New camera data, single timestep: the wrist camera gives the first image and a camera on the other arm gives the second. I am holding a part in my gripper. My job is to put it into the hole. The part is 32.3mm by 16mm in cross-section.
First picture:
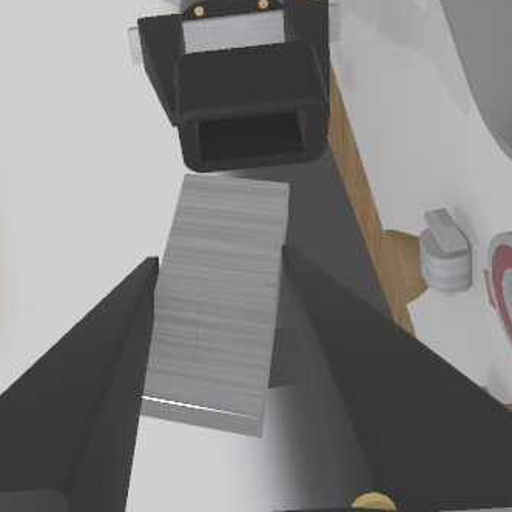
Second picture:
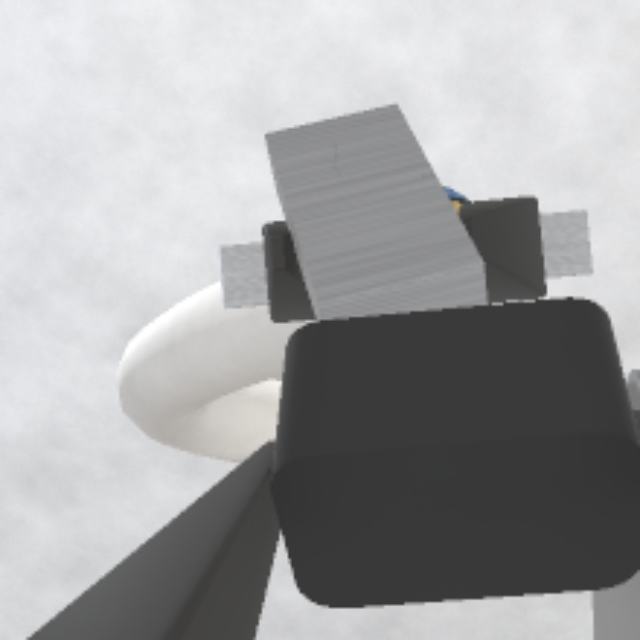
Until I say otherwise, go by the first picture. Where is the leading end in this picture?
(237, 192)
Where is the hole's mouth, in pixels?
(251, 137)
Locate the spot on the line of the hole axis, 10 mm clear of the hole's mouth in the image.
(254, 159)
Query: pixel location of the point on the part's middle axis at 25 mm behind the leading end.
(224, 262)
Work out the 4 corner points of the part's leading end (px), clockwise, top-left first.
(185, 172), (289, 182), (288, 212), (190, 202)
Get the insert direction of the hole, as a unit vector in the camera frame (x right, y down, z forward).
[-0.03, -0.75, 0.66]
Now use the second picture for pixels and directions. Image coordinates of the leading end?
(407, 316)
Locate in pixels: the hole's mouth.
(447, 391)
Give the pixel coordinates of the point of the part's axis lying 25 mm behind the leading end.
(377, 245)
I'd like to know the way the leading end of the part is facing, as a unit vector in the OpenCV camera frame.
[0.23, 0.55, -0.80]
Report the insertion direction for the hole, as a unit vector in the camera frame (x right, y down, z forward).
[-0.01, 0.60, -0.80]
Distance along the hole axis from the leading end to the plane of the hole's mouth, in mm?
27 mm
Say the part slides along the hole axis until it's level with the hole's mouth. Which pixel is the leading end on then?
(409, 416)
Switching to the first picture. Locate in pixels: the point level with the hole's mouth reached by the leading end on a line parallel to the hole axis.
(230, 129)
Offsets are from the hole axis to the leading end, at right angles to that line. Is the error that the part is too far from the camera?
No
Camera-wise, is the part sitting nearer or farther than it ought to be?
nearer
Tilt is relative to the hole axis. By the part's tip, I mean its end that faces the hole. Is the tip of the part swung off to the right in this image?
Yes.
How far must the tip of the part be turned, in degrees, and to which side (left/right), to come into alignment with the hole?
14 degrees, left
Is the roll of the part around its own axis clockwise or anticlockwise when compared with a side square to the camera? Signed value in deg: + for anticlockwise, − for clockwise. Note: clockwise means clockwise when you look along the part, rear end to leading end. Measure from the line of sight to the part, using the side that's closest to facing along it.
9
